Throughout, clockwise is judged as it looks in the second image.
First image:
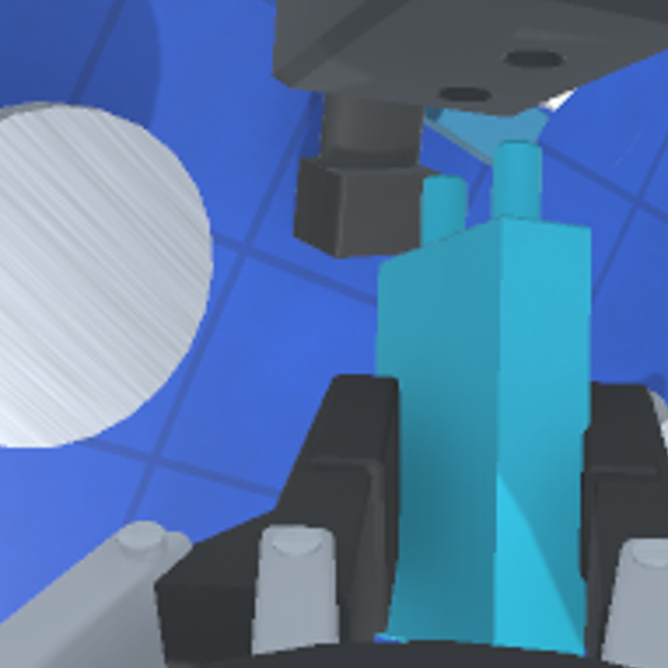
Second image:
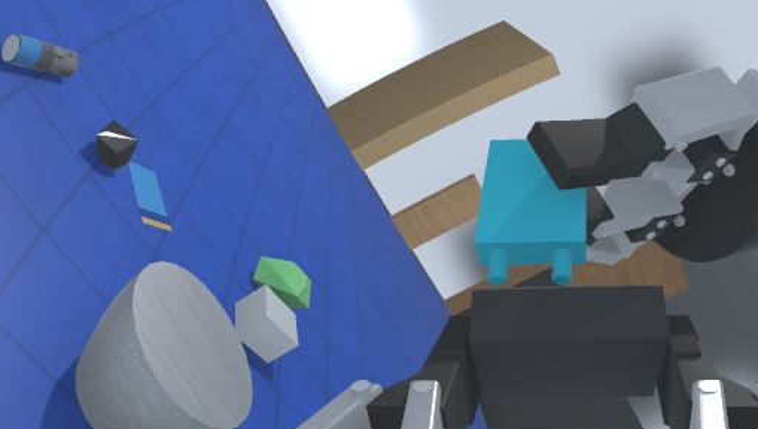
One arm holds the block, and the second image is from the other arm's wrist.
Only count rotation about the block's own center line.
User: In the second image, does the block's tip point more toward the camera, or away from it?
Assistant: Toward
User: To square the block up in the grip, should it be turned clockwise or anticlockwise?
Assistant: Clockwise
